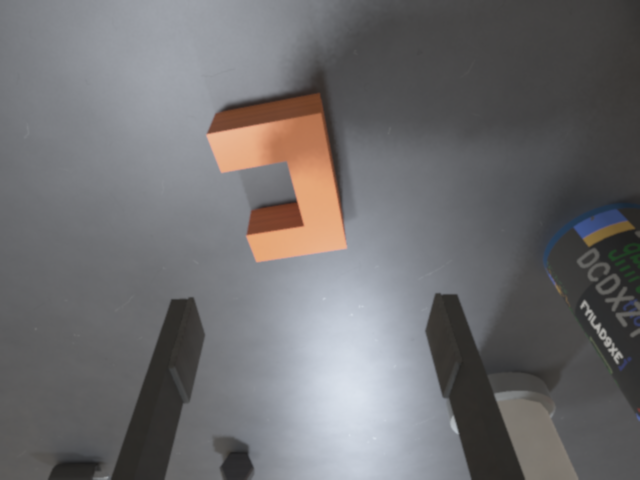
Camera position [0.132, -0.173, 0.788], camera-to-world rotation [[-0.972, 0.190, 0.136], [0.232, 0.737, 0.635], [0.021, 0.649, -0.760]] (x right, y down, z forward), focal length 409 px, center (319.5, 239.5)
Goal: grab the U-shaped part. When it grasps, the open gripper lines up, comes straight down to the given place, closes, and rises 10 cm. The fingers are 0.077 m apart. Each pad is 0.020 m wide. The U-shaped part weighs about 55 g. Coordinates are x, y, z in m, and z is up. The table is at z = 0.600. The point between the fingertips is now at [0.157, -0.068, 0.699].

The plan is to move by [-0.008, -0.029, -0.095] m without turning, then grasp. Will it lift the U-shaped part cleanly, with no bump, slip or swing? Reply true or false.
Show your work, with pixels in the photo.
Open fingertips: [231, 112] and [397, 110]
Their height above the table: 0.005 m
Way in: a finger hits the U-shaped part at [225, 130].
Answer: false
